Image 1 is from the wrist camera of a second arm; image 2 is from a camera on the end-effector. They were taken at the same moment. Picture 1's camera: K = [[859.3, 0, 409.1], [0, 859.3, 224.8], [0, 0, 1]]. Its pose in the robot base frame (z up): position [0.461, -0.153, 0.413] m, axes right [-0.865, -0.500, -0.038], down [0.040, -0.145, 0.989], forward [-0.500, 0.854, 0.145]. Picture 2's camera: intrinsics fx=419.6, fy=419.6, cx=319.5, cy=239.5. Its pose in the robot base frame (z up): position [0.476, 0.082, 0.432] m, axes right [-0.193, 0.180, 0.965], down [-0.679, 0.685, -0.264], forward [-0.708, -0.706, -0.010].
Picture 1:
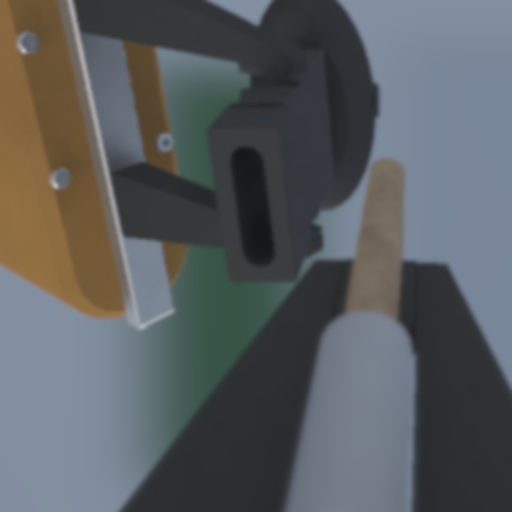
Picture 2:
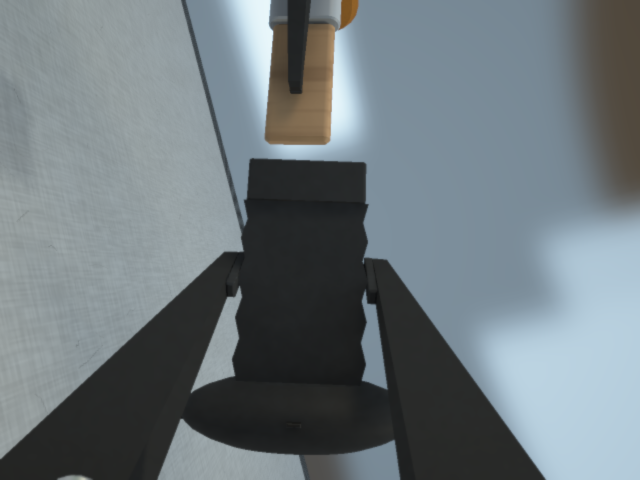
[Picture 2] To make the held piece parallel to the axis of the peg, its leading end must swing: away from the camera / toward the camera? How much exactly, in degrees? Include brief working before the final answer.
If it were straight, the held piece would be seen about 67° from end-on
It's seen about 70° from end-on
Its tail end leans 70 - 67 = 3° away from the camera, so its leading end points toward the camera
Final answer: Away, 3 deg
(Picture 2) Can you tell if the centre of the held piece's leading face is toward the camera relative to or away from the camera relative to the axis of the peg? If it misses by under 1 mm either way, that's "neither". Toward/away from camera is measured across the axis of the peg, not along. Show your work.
Picture 2: leading end at (308, 168), peg at (297, 143)
Picture 1: leading end at (253, 208), peg at (387, 224)
Let g be the gap along the axis, d the offset away from picture 2's camera, and s the offset to the right in picture 2
s ≈ 3.8 mm
In picture 2 it looks 6.4 mm out along the axis: 0.9 g + 0.44 d - 0.01 s = 6.4
In picture 1 it looks -23.5 mm across the axis (right is positive): 0.98 d + 0.21 s = -23.5
Solving: g = 19.3 mm, d = -24.8 mm
Final answer: Toward
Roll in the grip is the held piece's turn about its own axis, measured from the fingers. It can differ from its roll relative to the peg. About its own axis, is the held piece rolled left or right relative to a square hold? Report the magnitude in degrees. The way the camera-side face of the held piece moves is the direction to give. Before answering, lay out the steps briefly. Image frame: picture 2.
Across its leading end, its midline runs from (252, 166) to (364, 170)
Square in the fingers, that would run from (252, 166) to (364, 170)
So it's rolled about 0°
Final answer: 0 deg
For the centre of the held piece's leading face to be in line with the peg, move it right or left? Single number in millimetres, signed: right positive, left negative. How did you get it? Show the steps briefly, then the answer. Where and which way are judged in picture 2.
Leading end at (308, 168), peg at (297, 143)
Gap along the axis ≈ 19.4 mm
Pushed straight on, it lands at (312, 103)
Its miss has a component of 12.5 px right
Scale that way ≈ 3.26 px/mm
Offset = 12.5 / 3.26 = 3.8 mm
Final answer: -3.8
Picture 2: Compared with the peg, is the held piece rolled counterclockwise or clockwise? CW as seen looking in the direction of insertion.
Clockwise
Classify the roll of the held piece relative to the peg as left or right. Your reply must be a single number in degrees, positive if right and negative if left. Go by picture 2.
+4
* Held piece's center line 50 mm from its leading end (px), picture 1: (304, 118)
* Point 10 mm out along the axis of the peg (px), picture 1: (389, 197)
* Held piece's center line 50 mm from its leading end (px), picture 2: (299, 361)
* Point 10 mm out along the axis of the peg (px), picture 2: (295, 170)
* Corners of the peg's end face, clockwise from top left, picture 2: (267, 141), (325, 141), (326, 145), (269, 144)
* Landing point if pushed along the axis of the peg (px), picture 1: (229, 260)
